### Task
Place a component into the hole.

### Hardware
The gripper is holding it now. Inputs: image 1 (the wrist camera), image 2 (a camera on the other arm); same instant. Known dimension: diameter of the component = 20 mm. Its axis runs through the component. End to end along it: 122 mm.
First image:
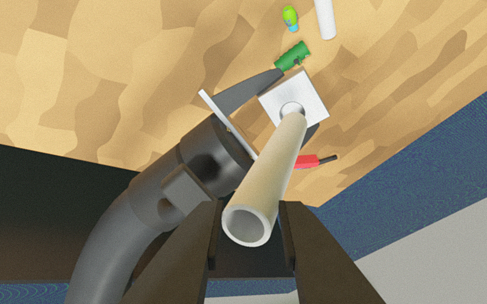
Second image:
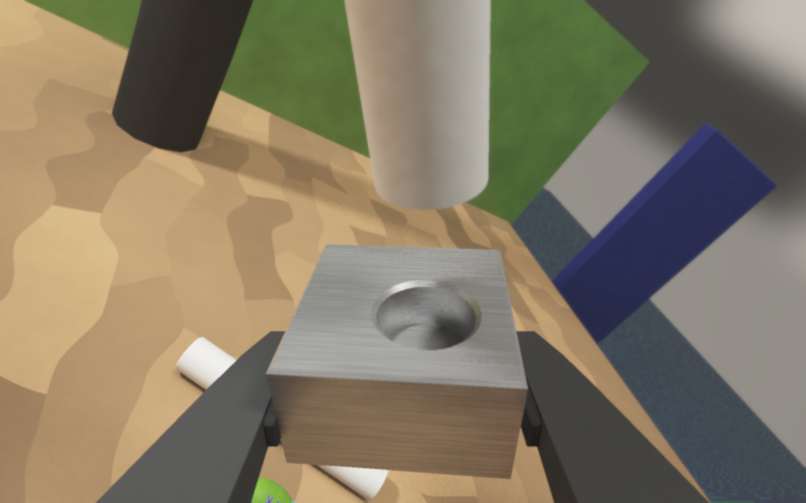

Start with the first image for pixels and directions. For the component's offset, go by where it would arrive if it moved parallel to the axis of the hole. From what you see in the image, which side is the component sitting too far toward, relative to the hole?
The right
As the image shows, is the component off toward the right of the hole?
Yes
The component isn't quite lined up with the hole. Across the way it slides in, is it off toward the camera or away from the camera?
toward
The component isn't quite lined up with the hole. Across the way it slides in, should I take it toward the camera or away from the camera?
away
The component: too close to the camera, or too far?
Too close
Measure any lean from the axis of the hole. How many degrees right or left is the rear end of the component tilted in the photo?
9° left.
